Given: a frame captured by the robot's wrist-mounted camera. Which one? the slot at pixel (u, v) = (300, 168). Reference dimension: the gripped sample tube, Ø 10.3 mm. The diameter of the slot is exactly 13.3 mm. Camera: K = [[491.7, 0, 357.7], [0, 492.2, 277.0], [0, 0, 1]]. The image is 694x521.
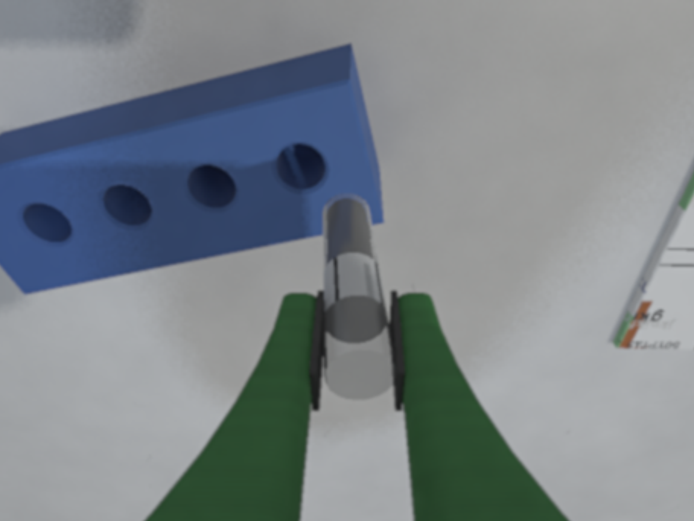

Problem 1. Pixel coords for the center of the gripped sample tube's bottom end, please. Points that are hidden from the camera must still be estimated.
[346, 212]
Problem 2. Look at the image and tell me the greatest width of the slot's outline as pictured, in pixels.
51 px
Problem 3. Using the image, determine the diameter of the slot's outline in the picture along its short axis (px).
45 px
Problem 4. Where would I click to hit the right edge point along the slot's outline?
[325, 172]
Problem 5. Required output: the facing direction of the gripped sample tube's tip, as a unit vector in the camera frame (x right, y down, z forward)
[-0.06, -0.59, 0.80]
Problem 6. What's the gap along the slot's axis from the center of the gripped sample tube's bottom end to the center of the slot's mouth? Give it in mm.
26.9 mm
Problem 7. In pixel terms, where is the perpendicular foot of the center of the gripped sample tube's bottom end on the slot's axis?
[289, 222]
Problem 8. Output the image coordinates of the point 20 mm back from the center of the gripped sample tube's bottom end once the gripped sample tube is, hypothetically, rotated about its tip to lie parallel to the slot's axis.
[344, 266]
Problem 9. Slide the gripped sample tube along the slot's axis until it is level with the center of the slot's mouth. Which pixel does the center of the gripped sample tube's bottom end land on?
[348, 160]
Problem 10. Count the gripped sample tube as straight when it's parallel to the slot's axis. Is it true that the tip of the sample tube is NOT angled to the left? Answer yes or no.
no
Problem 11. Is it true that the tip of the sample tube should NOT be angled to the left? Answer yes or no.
yes
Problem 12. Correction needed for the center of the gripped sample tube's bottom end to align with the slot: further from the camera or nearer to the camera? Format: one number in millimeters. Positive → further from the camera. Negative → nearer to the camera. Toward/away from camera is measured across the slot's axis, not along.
+4.4
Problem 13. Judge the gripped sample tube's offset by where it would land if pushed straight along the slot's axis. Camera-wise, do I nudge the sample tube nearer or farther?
farther
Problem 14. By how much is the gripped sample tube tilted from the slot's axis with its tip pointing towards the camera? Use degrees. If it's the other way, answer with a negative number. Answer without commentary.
-2.2
